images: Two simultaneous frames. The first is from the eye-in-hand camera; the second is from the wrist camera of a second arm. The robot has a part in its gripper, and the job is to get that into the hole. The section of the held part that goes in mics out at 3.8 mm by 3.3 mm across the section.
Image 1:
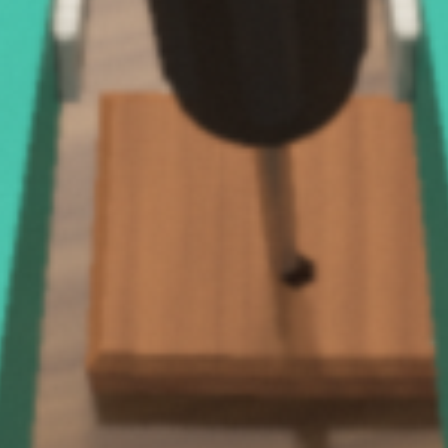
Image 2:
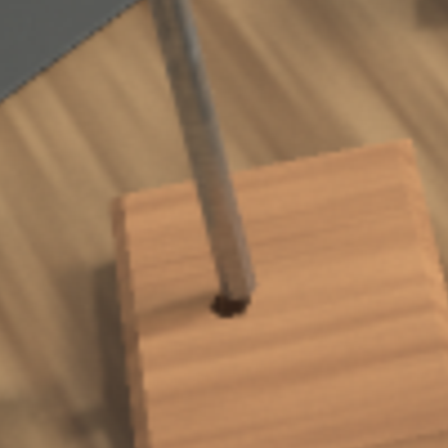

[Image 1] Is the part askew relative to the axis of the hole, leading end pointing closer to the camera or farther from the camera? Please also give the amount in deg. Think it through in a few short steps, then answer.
Leading end at (283, 260)
50 mm back along its center line: (264, 69)
If it were straight, that would be at (292, 78)
The difference has a component of 7.8 px farther from the camera
At about 9.97 px/mm, that's 7.8 / 9.97 = 0.8 mm
Its top leans asin(0.8 / 50) = 1° that way, so its leading end points closer to the camera
So: Closer, 1°
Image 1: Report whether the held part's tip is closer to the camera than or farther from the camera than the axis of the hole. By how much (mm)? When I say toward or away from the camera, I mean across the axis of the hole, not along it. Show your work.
Image 1: leading end at (283, 260), hole at (297, 271)
Image 2: leading end at (239, 290), hole at (230, 304)
Let g be the gap along the axis, d the offset away from image 1's camera, and s the offset to the right in image 1
s ≈ -1.6 mm
In image 1 it looks 1.1 mm out along the axis: 0.33 g + 0.94 d + 0.01 s = 1.1
In image 2 it looks 1.1 mm out along the axis: 0.75 g - 0.09 d - 0.65 s = 1.1
Solving: g = 0.2 mm, d = 1.1 mm
So: Farther, 1.1 mm
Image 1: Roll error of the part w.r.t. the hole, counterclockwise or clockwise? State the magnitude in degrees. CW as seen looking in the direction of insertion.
Can't tell exactly from this view: probably between 9° clockwise and 22° counterclockwise. I'd look again from closer, or from another side.
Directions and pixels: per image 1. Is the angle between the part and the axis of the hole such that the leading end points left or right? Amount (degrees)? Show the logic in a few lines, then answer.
Leading end at (283, 260)
50 mm back along its center line: (264, 69)
If it were straight, that would be at (292, 78)
The difference has a component of 29.5 px left
At about 11.02 px/mm, that's 29.5 / 11.02 = 2.7 mm
Its top leans asin(2.7 / 50) = 3° that way, so its leading end points right
So: Right, 3°
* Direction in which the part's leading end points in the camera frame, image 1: [0.05, 0.59, 0.80]
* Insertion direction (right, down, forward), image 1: [0.00, 0.58, 0.82]
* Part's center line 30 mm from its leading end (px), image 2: (181, 51)
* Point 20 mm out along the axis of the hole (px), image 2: (189, 156)
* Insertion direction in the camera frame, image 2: [0.10, 0.64, 0.76]
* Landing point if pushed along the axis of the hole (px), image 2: (240, 292)
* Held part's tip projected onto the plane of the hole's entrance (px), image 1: (283, 261)
